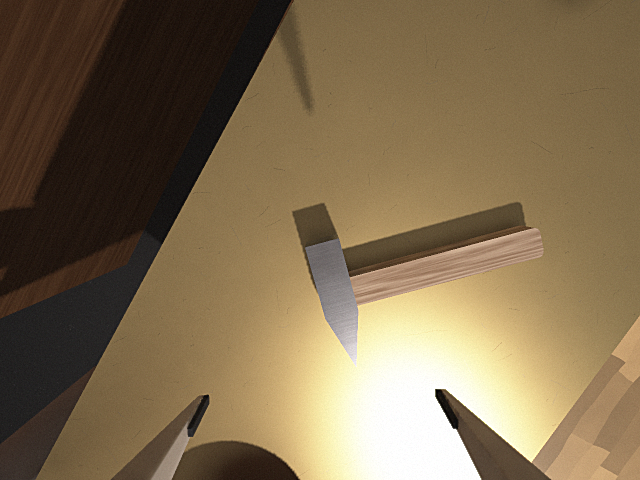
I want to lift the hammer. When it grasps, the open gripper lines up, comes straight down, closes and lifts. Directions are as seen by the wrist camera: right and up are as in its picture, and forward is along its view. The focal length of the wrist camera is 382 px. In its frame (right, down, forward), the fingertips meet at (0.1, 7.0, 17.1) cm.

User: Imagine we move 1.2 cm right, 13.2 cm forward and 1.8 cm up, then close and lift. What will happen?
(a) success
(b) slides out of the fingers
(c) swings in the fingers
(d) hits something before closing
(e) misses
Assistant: a
